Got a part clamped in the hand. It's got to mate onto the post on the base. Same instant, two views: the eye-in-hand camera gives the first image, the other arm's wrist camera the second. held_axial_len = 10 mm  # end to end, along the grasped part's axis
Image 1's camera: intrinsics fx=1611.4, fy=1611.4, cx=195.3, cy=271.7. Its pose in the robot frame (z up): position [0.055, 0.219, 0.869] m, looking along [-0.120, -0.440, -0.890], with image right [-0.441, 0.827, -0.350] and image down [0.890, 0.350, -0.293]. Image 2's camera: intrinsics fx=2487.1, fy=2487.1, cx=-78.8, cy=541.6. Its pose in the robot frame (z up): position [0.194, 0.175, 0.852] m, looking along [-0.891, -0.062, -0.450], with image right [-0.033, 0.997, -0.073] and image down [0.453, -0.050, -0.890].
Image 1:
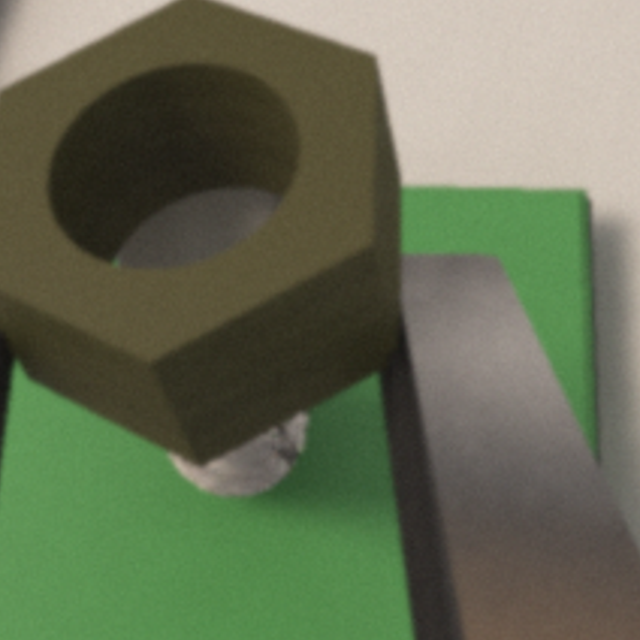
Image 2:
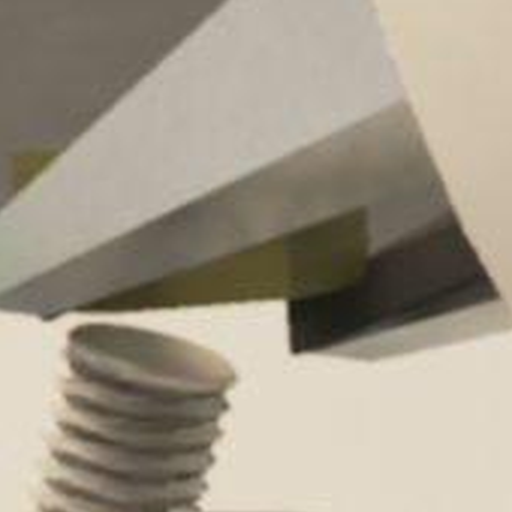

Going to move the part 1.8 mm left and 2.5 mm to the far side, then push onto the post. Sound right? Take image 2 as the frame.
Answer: Not yet. Tilt the part's rear end 19.0° right and 8.1° to the near side, pivoting on its leading end. Then make that move, and push it straight on.
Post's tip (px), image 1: [219, 253]
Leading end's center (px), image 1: [218, 282]
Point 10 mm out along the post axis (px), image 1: [213, 191]
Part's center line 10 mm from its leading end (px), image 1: [172, 164]
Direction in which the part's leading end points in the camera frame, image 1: [0.23, 0.56, 0.80]
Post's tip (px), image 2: [153, 349]
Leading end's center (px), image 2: [195, 297]
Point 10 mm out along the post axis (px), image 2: [191, 201]
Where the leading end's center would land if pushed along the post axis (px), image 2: [178, 364]
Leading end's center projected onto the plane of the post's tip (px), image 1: [220, 306]
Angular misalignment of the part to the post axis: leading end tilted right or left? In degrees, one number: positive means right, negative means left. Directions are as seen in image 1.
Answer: +9.3
